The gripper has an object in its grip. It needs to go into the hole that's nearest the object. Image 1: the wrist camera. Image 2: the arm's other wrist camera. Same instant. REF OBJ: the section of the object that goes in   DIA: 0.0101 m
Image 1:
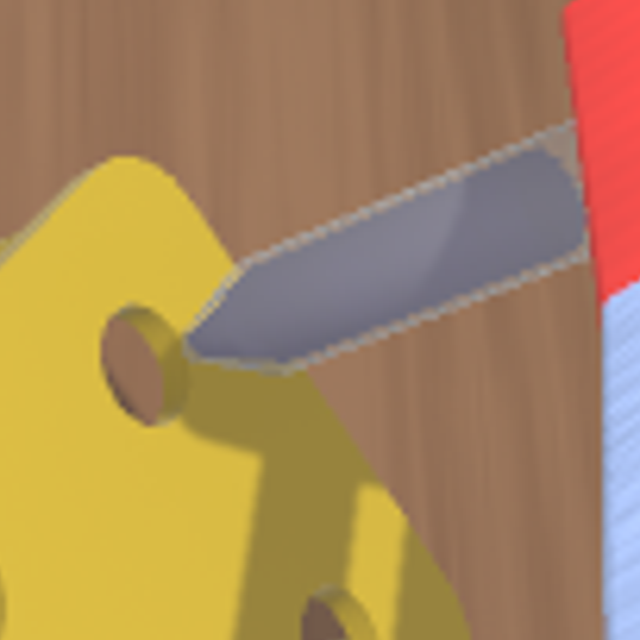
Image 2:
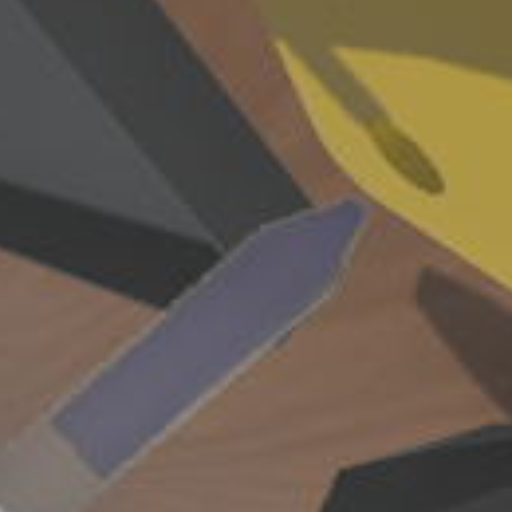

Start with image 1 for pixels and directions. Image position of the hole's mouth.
[145, 365]
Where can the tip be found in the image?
[191, 346]
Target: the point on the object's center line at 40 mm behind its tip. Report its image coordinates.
[556, 198]
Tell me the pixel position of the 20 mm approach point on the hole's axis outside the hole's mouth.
[312, 298]
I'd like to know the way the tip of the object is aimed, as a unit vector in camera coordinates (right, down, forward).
[-0.74, 0.38, 0.55]
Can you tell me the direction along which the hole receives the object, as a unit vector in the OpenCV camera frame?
[-0.74, 0.38, 0.55]
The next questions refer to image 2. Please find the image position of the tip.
[362, 202]
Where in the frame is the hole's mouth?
[404, 156]
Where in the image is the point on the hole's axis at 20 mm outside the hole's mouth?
[257, 283]
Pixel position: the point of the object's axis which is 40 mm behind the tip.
[72, 452]
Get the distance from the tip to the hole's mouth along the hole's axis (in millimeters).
6 mm
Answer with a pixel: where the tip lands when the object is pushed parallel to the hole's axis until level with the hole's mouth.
[410, 161]
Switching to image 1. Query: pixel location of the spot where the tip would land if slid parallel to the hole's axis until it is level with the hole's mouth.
[139, 367]
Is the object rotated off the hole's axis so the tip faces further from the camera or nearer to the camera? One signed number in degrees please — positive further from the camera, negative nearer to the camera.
0
